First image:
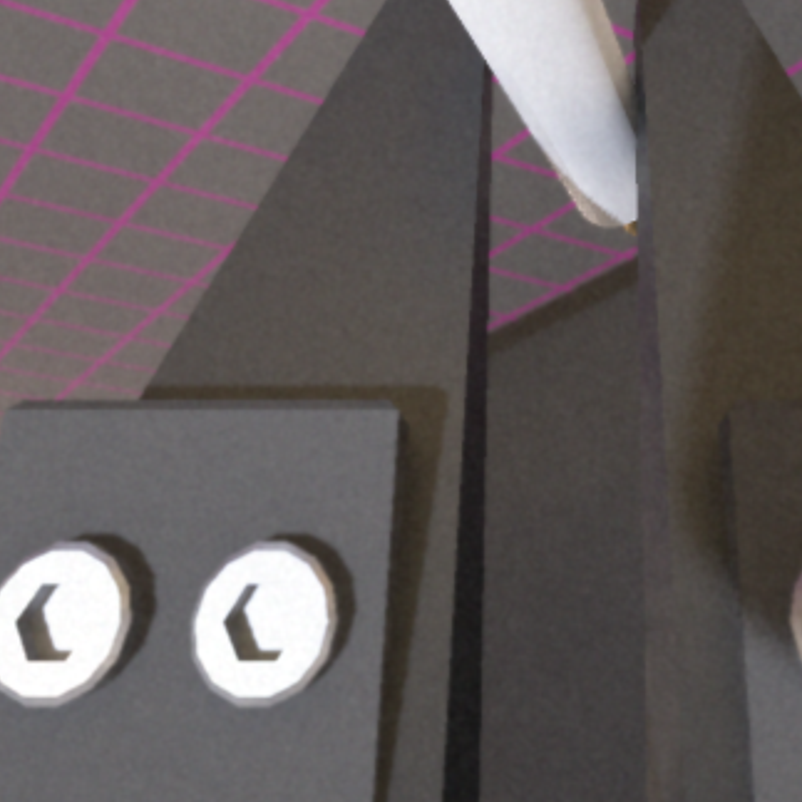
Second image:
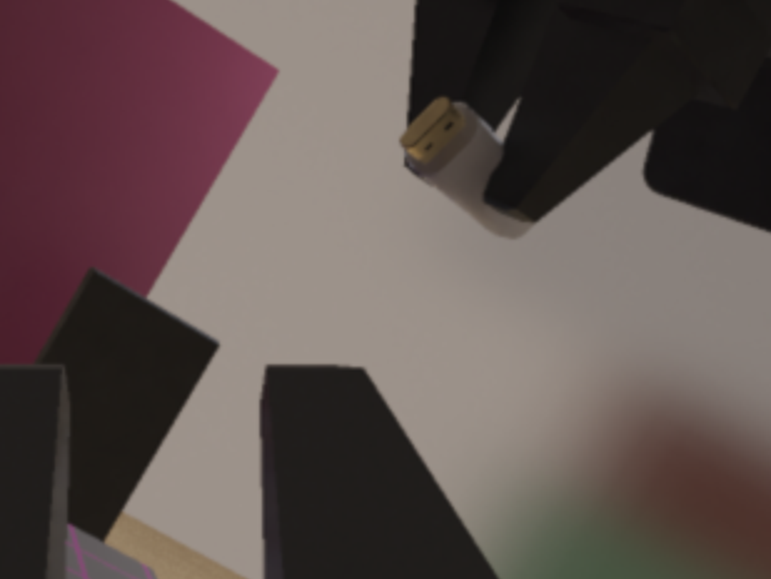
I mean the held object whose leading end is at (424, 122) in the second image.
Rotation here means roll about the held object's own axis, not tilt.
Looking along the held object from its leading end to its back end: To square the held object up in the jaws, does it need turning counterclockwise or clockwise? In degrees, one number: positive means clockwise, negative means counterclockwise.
-20
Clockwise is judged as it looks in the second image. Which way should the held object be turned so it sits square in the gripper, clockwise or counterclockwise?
Counterclockwise
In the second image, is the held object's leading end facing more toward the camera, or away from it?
Toward
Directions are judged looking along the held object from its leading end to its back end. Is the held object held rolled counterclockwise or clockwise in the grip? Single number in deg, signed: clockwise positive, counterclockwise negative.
20
